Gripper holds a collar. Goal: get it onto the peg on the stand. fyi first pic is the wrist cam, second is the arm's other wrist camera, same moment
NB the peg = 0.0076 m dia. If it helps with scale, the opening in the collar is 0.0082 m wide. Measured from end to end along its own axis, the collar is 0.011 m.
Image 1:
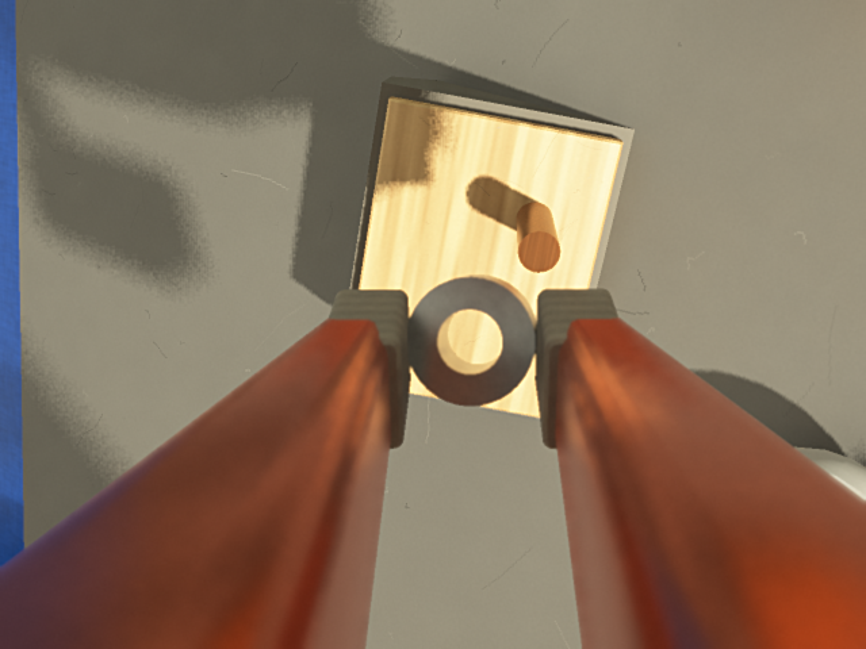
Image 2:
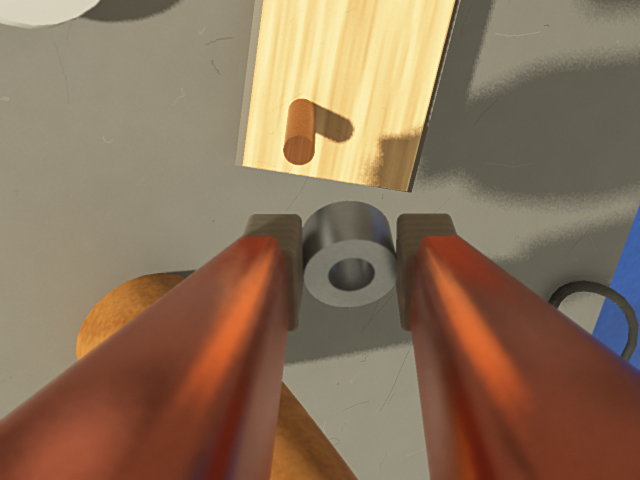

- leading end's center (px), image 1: [477, 334]
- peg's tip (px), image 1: [539, 252]
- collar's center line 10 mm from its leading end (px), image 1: [470, 341]
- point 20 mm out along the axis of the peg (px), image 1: [543, 281]
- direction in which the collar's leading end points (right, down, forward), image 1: [0.14, -0.08, 0.99]
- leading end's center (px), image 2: [345, 234]
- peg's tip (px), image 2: [299, 150]
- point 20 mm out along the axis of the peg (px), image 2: [296, 186]
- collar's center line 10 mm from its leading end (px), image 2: [351, 272]
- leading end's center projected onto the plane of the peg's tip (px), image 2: [340, 146]
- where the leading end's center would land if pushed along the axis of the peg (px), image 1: [483, 257]

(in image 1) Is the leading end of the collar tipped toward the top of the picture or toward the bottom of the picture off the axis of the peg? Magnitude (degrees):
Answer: down, 13°

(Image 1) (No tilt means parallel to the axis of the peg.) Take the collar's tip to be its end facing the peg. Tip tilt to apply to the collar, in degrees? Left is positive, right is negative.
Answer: +4°

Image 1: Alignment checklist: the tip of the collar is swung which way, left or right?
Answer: right

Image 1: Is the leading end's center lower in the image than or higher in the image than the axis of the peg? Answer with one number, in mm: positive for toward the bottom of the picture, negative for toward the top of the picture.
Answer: 1.1

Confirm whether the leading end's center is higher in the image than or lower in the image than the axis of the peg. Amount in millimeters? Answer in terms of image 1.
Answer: lower, 1.1 mm

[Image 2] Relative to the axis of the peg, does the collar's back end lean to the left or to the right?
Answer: right

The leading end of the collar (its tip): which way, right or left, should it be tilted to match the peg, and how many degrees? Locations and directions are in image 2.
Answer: Right, 4°
